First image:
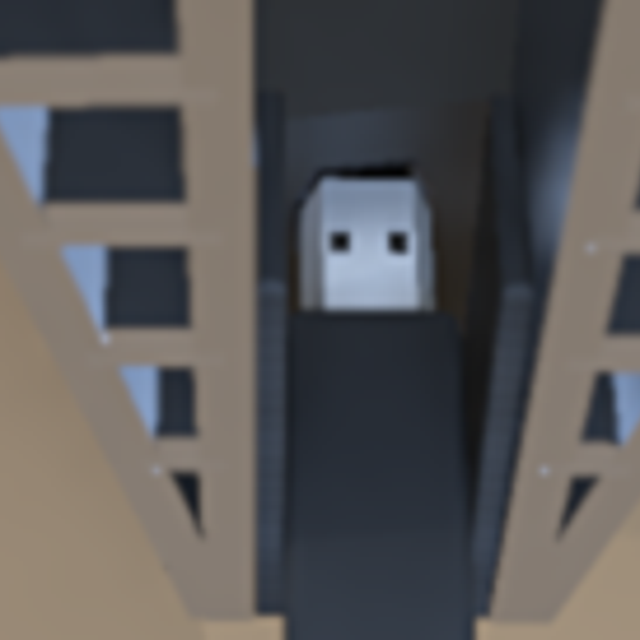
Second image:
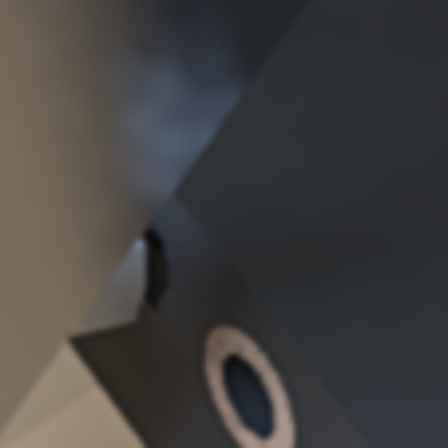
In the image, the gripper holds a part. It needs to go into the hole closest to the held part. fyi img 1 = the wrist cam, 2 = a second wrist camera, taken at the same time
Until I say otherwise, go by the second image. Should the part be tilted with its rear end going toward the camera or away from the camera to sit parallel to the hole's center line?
Toward

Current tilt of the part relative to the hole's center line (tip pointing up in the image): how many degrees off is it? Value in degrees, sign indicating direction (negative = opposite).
-9

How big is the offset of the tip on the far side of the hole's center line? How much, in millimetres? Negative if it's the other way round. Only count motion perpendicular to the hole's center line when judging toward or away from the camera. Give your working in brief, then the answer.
The second image: tip at (123, 248), hole at (133, 244)
The first image: tip at (365, 215), hole at (362, 206)
Let g be the gap along the axis, d the offset away from the second image's camera, and s the offset downward in the second image
s ≈ 0.0 mm
In the second image it looks 0.7 mm out along the axis: 0.9 g + 0.43 d = 0.7
In the first image it looks 0.0 mm across the axis (right is positive): -0.67 d + 0.74 s = 0.0
Solving: g = 0.8 mm, d = 0.0 mm
=> 0.0

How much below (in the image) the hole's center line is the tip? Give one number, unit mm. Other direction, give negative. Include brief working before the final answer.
Tip at (123, 248), hole at (133, 244)
Gap along the axis ≈ 0.8 mm
Pushed straight in, it lands at (133, 244)
Its miss has a component of 0.0 px down in the image
Scale that way ≈ 13.75 px/mm
Offset = 0.0 / 13.75 = 0.0 mm
=> 0.0

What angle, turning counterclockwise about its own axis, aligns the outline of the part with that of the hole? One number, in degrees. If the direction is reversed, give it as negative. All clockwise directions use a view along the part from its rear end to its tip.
0
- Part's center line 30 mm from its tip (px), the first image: (375, 595)
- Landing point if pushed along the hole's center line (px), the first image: (362, 206)
